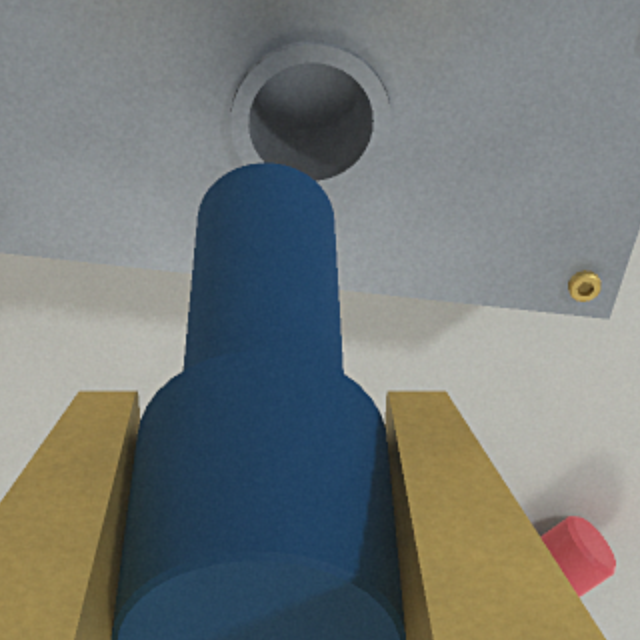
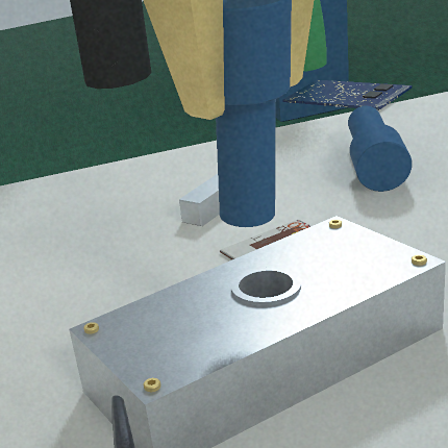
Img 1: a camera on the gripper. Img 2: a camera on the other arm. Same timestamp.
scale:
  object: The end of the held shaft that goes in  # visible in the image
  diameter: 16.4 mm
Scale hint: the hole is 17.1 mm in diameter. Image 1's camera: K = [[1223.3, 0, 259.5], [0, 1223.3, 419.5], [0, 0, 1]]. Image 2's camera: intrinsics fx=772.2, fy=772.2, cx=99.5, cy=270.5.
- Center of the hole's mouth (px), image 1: [310, 123]
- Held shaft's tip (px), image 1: [265, 223]
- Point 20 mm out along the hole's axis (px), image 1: [313, 188]
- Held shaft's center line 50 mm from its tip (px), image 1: [260, 533]
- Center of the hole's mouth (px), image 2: [265, 283]
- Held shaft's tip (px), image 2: [247, 213]
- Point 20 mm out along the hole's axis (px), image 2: [261, 227]
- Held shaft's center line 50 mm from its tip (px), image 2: [244, 47]
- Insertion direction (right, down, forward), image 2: [0.17, 0.87, 0.47]
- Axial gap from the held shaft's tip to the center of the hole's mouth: 27.4 mm
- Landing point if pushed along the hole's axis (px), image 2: [254, 292]
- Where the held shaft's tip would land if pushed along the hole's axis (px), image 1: [268, 130]
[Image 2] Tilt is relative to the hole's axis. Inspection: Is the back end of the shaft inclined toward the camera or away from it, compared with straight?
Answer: The back end is inclined 4° toward the camera.
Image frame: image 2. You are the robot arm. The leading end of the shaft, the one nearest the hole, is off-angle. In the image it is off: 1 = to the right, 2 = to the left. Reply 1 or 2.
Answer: 2
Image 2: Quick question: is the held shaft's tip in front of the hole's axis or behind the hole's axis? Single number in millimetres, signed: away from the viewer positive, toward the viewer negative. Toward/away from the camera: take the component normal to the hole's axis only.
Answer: -4.6
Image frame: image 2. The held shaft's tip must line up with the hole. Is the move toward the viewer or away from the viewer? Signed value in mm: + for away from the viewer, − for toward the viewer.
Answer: 4.6
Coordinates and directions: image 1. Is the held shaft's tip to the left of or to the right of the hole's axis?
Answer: Left
